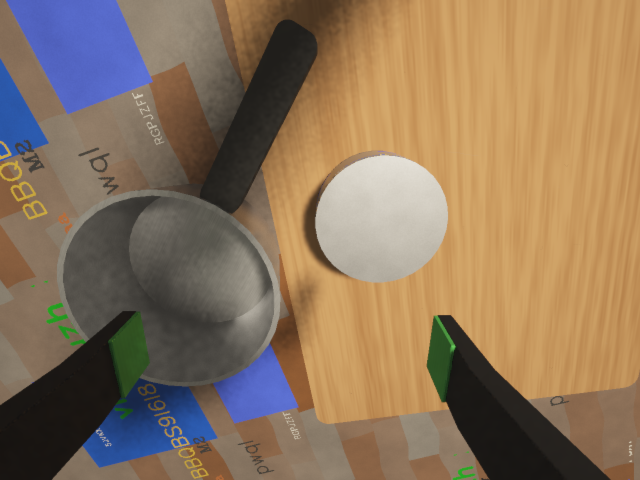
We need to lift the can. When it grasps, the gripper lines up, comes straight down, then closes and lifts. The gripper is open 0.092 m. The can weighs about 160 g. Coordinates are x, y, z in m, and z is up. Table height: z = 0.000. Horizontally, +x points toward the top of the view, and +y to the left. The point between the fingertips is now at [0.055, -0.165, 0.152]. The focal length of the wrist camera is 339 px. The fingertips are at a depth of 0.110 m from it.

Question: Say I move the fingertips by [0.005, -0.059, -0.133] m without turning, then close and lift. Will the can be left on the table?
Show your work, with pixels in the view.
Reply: Open fingertips: [323, 214] and [457, 215]
Their height above the table: 0.018 m
Way in: a finger hits the can at [323, 235].
Answer: Yes
